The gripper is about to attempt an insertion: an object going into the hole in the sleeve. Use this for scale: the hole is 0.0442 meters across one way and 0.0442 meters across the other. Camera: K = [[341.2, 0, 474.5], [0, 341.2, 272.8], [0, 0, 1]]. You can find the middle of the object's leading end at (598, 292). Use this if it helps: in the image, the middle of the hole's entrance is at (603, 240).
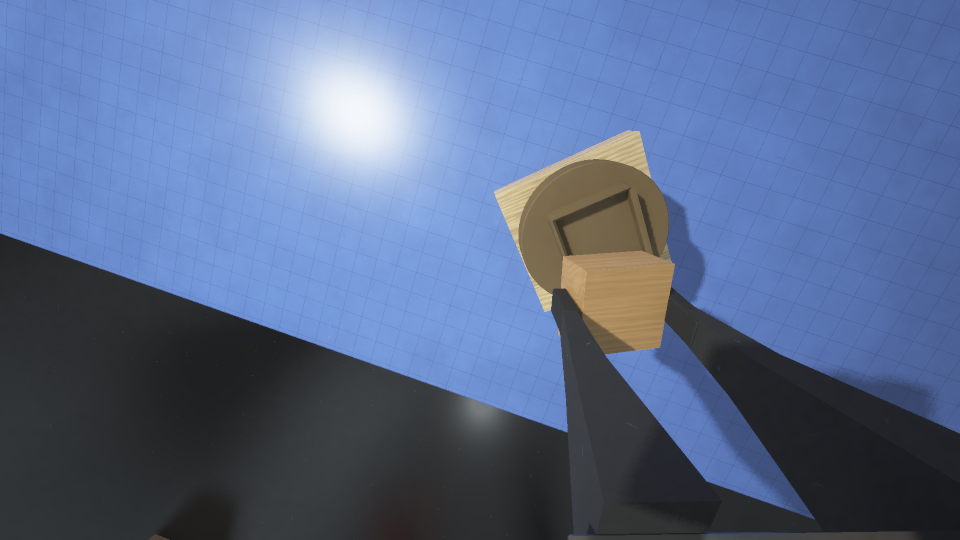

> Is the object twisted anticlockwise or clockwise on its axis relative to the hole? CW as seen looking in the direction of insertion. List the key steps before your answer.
Across its leading end, its midline runs from (594, 329) to (603, 253)
Matched to the hole, that would run from (609, 324) to (586, 257)
So it's rolled about 24° clockwise
Answer: clockwise
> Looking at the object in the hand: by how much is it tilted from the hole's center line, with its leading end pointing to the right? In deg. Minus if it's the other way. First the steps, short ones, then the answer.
Leading end at (598, 292)
20 mm back along its center line: (621, 308)
If it were straight, that would be at (612, 311)
The difference has a component of 8.0 px to the right
At about 2.15 px/mm, that's 8.0 / 2.15 = 3.7 mm
Its back end leans asin(3.7 / 20) = 11° that way, so its leading end points to the left
Answer: -11
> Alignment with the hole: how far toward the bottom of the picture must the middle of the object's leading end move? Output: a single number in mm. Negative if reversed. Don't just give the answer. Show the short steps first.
Leading end at (598, 292), hole at (603, 240)
Gap along the axis ≈ 36.3 mm
Pushed straight in, it lands at (579, 266)
Its miss has a component of 26.6 px toward the bottom of the picture
Scale that way ≈ 1.56 px/mm
Offset = 26.6 / 1.56 = 17.1 mm
Answer: -17.1
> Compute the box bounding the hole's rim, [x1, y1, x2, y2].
[555, 190, 648, 284]
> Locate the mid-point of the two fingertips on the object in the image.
(610, 299)
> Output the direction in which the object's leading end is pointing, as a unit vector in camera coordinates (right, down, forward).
[-0.18, -0.31, 0.93]
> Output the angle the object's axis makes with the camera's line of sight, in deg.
37 degrees
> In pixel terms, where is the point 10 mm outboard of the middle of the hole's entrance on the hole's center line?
(609, 245)
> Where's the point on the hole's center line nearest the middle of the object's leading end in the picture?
(627, 262)
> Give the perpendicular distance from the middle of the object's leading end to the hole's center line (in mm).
20.9 mm
